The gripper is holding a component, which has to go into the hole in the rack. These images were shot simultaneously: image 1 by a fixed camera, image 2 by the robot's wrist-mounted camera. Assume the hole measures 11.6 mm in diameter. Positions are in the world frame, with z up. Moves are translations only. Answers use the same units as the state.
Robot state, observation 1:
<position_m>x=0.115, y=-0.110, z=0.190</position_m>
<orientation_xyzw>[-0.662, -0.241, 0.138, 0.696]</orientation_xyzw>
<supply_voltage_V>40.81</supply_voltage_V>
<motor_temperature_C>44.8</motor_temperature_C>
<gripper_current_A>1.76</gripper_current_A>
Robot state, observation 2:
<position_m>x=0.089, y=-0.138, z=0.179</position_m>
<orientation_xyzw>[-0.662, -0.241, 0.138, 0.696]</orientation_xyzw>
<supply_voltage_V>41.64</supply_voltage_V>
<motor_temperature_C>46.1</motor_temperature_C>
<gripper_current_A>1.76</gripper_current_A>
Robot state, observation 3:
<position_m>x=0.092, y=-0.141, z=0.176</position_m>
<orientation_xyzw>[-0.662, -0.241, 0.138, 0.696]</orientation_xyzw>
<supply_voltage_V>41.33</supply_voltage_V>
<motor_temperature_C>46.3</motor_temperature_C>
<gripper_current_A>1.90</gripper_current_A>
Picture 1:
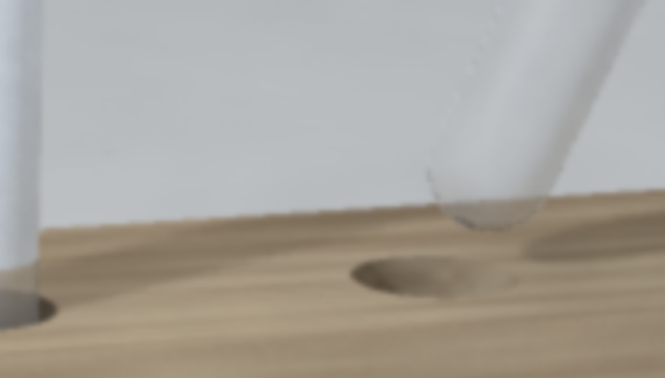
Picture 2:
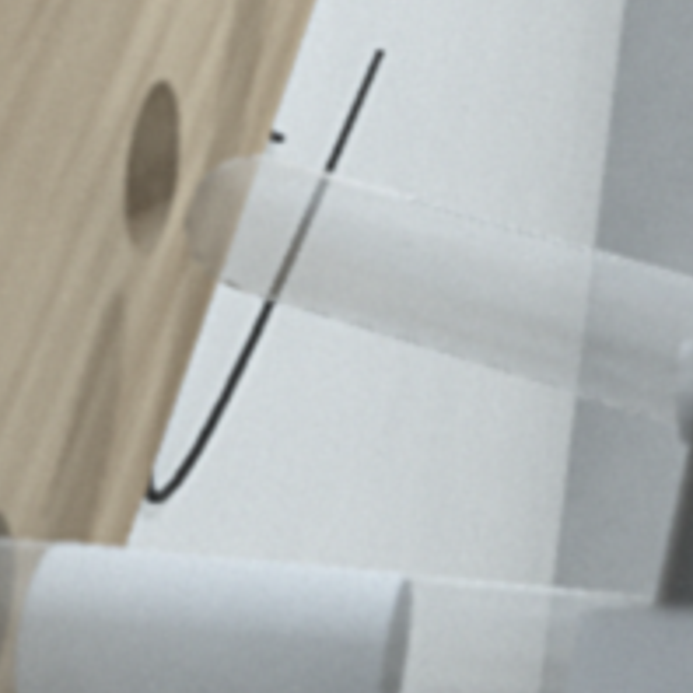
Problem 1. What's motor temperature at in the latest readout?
46.3 C
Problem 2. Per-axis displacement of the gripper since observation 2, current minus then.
x=0.003, y=-0.003, z=-0.003
